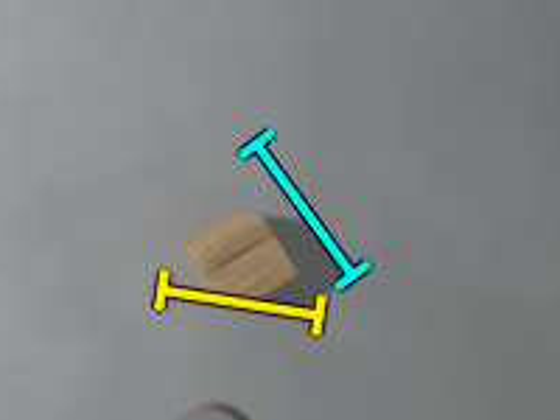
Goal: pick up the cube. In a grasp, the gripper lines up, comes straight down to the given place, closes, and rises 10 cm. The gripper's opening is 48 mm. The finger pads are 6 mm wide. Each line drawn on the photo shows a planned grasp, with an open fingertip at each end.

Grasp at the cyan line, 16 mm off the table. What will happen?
The fingers miss it, and close on air.
